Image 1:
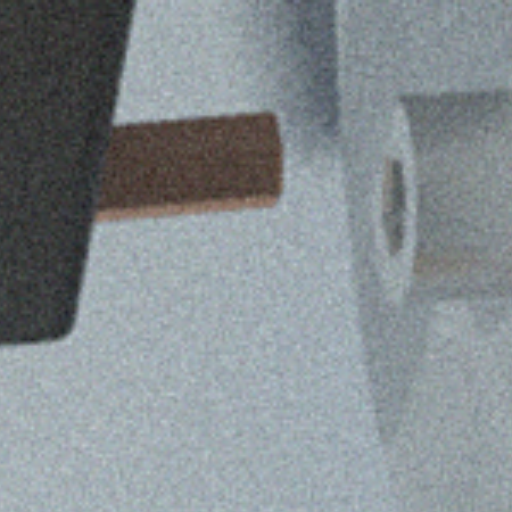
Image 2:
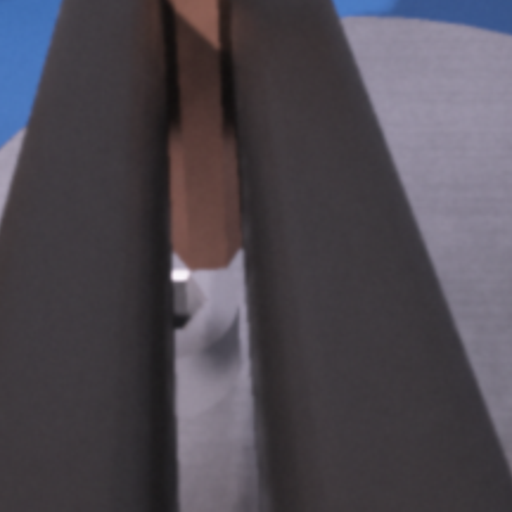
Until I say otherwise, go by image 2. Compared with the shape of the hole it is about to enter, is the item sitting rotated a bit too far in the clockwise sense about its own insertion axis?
No

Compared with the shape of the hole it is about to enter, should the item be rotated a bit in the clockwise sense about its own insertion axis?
Yes

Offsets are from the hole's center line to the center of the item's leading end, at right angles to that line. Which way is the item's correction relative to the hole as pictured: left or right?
Left

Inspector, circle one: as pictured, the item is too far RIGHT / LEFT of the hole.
Right

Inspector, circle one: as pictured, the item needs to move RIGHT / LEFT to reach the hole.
Left

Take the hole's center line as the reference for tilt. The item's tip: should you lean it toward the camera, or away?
away

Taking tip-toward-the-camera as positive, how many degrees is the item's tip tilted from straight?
2 degrees

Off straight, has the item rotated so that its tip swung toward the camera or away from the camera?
Toward the camera
